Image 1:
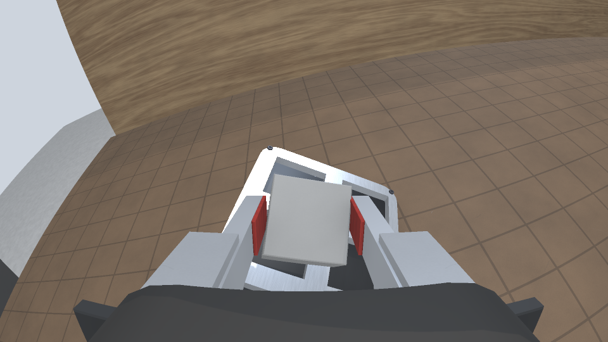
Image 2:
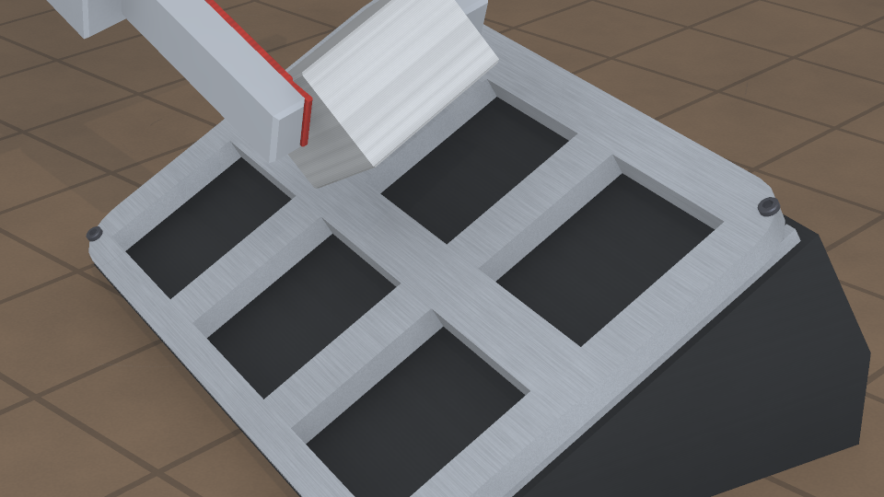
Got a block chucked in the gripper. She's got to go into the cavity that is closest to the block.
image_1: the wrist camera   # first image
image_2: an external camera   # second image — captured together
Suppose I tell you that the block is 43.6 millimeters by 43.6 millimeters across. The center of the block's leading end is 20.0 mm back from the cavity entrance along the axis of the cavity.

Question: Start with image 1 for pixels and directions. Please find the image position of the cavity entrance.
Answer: (278, 240)
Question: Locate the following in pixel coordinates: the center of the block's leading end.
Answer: (301, 227)
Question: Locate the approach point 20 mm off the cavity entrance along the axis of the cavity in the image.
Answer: (286, 222)
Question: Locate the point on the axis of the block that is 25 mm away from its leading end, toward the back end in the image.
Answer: (308, 220)
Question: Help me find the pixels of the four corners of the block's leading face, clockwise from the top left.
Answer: (271, 189), (337, 199), (332, 266), (262, 257)
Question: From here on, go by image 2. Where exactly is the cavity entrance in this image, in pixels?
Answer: (467, 157)
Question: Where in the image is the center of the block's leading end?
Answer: (405, 127)
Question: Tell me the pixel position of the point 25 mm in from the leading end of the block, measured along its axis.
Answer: (345, 48)
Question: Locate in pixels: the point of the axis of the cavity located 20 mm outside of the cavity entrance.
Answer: (434, 103)
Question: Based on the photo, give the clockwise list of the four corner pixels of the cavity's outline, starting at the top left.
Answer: (363, 180), (486, 78), (577, 133), (446, 244)
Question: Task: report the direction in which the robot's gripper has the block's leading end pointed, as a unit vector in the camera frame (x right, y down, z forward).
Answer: [0.60, 0.78, 0.18]
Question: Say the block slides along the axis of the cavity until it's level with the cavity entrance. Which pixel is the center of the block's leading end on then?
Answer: (439, 181)
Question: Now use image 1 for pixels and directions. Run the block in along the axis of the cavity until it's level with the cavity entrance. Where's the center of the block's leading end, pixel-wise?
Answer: (293, 245)
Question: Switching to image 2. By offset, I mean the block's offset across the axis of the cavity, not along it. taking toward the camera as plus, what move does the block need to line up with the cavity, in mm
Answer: -3 mm
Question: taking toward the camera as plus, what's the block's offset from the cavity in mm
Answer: +3 mm
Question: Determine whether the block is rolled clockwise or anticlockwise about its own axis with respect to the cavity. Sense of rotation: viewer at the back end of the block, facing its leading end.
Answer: Anticlockwise
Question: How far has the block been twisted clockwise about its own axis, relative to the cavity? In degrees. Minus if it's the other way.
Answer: -11
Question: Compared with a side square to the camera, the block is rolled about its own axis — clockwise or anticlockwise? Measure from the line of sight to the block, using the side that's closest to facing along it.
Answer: Anticlockwise
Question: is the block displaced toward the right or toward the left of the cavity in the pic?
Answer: toward the left
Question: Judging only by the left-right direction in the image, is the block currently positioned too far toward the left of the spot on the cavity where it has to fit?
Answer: Yes
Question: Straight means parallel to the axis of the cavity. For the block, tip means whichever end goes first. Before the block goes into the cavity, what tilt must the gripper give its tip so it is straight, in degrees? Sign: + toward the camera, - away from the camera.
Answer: -27°
